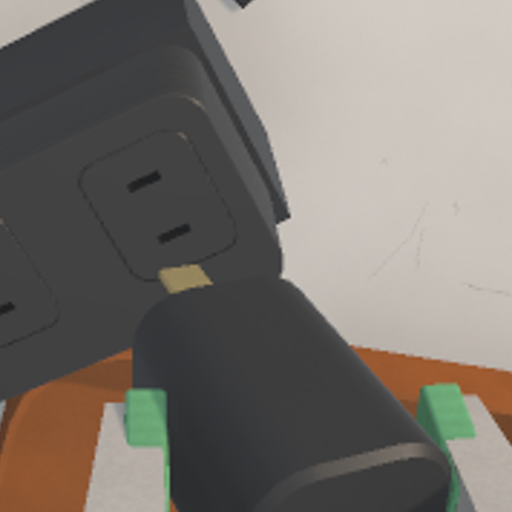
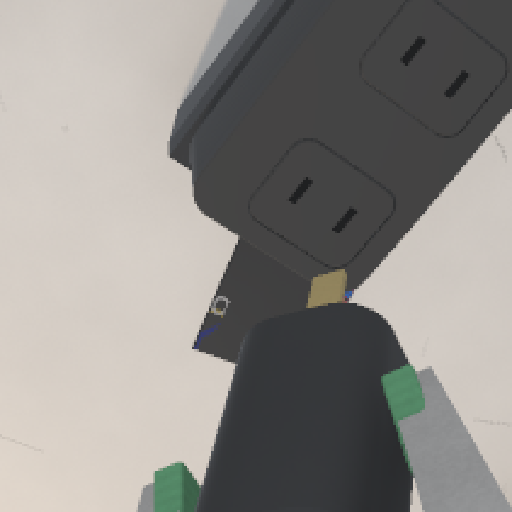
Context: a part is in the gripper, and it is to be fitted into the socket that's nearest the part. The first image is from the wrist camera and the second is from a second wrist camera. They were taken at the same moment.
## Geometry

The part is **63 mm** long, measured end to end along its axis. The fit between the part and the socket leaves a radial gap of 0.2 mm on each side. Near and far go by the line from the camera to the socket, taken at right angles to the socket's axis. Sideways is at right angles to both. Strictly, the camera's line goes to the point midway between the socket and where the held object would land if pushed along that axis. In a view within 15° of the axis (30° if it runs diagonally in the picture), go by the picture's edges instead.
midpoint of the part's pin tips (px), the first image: [177, 304]
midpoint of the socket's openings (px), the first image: [159, 208]
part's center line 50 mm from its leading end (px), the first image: [306, 492]
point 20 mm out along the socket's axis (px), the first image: [161, 262]
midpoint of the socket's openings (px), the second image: [322, 205]
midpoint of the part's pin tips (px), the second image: [343, 299]
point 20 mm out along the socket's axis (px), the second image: [337, 247]
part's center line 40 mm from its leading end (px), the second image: [315, 461]
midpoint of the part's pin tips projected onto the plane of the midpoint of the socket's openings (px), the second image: [317, 216]
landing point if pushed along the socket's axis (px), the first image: [171, 199]

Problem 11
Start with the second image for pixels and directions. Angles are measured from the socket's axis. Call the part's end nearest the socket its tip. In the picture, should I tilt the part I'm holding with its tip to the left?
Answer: Yes

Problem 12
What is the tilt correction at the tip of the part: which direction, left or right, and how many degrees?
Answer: Left, 17°

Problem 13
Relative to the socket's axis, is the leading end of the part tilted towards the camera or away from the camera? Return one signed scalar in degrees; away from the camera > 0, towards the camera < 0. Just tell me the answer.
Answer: -5

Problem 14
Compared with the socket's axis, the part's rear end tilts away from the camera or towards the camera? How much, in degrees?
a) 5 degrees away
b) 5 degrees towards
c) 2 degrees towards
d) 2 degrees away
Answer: a

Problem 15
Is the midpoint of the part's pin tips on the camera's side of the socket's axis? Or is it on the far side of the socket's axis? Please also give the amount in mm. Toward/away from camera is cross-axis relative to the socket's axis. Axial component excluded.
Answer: far side, 2 mm

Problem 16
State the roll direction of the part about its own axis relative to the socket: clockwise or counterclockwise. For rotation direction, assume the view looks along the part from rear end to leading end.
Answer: clockwise

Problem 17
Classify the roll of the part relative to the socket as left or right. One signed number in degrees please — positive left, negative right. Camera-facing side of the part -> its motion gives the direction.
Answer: -27
